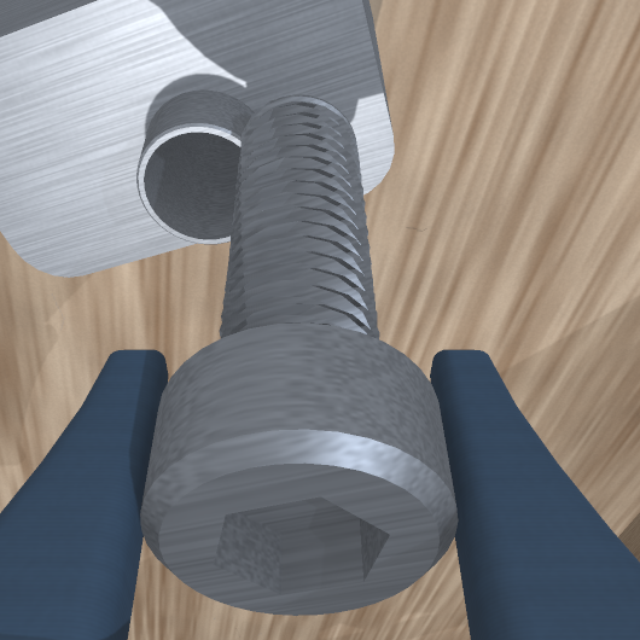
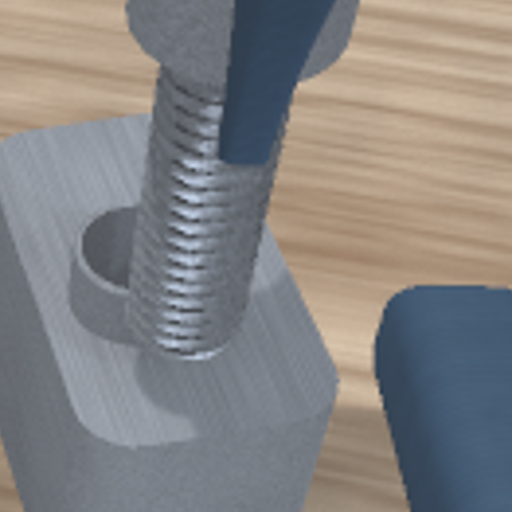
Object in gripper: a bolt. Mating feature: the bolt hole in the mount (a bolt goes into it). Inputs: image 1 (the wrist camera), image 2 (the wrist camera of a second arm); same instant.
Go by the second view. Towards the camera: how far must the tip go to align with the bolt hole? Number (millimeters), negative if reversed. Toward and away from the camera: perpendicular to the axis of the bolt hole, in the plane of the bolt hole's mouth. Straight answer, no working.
-16

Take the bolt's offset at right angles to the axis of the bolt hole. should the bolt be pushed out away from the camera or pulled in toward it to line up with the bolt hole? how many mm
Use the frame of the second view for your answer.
pushed out away from the camera, 16 mm

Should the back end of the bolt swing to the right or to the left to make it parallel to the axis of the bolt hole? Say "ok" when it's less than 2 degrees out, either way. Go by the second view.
ok

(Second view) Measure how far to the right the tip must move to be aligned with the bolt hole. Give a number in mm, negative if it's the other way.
-9

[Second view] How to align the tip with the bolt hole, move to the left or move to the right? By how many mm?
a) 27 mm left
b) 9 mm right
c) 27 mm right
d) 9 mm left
d
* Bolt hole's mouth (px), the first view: (203, 189)
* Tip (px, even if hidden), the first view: (299, 151)
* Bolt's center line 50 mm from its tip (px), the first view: (299, 357)
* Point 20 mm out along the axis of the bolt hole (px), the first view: (192, 258)
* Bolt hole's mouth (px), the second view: (141, 247)
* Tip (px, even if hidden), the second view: (182, 320)
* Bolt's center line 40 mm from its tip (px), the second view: (216, 136)
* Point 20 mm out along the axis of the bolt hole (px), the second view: (154, 159)
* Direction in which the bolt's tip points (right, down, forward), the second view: [0.01, 0.61, 0.79]
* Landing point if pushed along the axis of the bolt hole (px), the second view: (181, 321)
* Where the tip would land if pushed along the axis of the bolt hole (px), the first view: (299, 150)
